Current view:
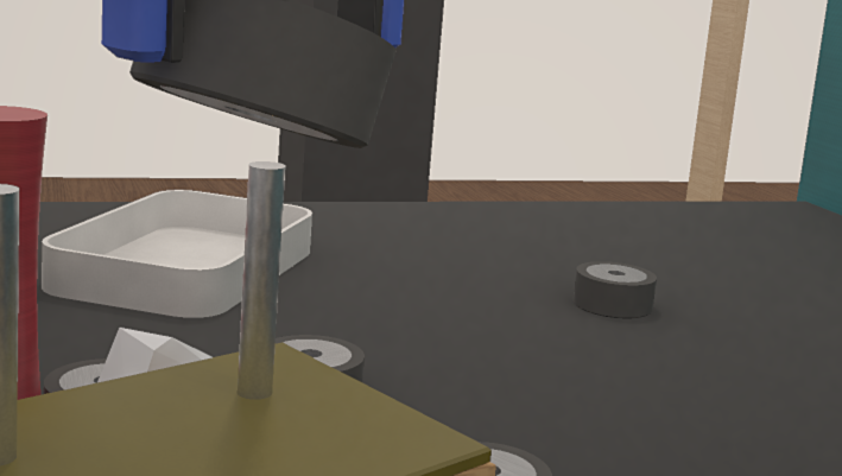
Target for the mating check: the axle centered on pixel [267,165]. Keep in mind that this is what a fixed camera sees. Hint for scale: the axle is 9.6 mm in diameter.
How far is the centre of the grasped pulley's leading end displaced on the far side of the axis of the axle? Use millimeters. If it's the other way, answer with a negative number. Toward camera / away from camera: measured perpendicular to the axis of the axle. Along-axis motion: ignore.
-92.0

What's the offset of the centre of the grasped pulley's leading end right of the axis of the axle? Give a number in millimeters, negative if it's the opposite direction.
-4.2

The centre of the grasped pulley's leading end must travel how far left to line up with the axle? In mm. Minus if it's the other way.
-4.2

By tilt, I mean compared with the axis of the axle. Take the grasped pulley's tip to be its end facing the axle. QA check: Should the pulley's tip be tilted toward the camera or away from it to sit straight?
The tip should be tilted 13° away from the camera.

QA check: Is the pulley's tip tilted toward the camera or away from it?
The tip is tilted 13° toward the camera.

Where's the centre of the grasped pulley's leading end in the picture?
(249,114)

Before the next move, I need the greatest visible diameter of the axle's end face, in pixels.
37

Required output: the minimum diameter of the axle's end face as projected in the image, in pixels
7

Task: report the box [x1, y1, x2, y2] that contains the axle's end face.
[248, 161, 285, 169]

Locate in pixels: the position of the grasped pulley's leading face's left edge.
(129,77)

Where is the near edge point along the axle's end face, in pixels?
(267,168)

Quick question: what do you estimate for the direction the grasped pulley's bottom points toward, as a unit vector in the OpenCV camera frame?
[-0.28, 0.96, -0.05]

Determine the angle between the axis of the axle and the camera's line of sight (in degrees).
78

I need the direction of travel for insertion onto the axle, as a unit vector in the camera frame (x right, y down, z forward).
[-0.09, 0.97, 0.21]

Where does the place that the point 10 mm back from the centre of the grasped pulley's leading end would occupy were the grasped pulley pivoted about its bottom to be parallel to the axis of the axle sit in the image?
(252,60)

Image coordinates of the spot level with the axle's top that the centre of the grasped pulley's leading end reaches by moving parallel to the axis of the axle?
(242,264)
